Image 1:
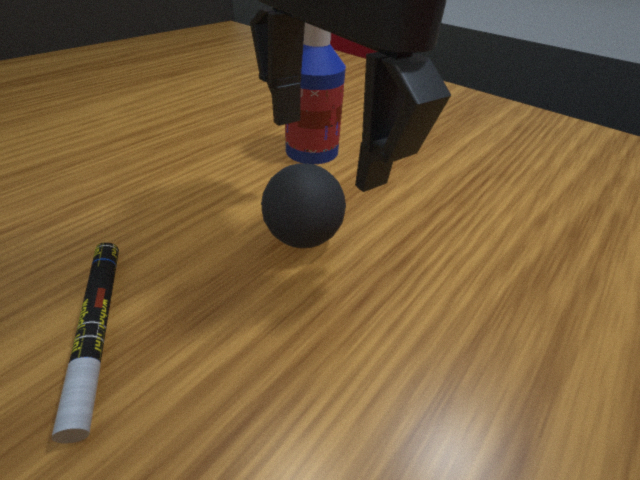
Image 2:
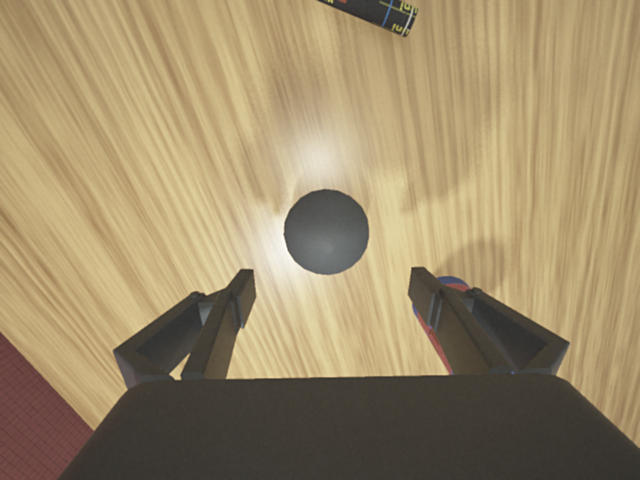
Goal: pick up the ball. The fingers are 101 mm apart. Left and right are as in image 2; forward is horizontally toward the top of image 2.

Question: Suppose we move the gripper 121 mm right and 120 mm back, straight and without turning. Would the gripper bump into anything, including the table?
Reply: Yes

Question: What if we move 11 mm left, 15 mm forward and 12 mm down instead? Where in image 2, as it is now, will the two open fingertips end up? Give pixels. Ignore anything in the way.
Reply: [240, 254] and [388, 252]

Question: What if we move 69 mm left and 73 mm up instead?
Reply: [25, 385] and [295, 380]

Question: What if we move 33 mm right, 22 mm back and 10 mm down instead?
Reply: [306, 302] and [445, 300]

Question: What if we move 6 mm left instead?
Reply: [246, 283] and [400, 280]
